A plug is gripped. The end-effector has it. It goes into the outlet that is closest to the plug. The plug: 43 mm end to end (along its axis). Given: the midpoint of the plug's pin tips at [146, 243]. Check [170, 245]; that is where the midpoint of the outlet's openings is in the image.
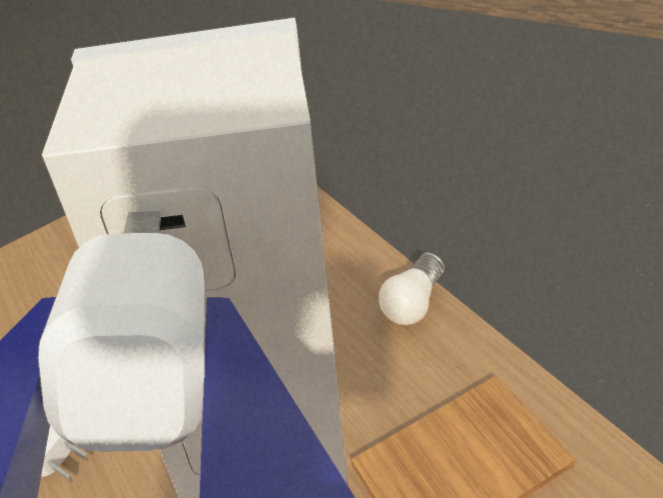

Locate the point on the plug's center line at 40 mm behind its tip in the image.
[122, 382]
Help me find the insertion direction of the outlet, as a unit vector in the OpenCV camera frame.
[0.00, -0.57, 0.82]
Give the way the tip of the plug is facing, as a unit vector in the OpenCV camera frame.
[-0.03, -0.30, 0.95]
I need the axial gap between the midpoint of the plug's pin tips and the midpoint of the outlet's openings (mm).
2 mm
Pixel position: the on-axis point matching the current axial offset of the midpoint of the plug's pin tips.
[169, 253]
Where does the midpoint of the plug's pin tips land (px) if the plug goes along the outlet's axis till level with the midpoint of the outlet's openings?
[147, 235]
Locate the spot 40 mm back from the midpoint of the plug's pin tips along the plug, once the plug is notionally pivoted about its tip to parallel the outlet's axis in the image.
[120, 439]
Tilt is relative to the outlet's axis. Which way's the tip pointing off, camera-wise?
Away from the camera.
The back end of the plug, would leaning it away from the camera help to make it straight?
Yes
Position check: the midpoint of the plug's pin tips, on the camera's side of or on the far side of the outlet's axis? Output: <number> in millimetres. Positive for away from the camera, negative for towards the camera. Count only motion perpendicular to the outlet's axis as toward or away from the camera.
-2
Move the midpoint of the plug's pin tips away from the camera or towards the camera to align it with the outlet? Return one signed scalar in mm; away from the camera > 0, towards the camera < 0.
2
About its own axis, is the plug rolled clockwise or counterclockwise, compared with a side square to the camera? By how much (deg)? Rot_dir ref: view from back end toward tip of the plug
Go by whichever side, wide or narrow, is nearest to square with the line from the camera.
Counterclockwise, 10.7°
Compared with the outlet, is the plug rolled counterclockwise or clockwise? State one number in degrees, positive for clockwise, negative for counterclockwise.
9.0
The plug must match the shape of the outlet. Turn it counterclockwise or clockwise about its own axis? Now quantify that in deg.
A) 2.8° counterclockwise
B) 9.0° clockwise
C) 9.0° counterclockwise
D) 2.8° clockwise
C
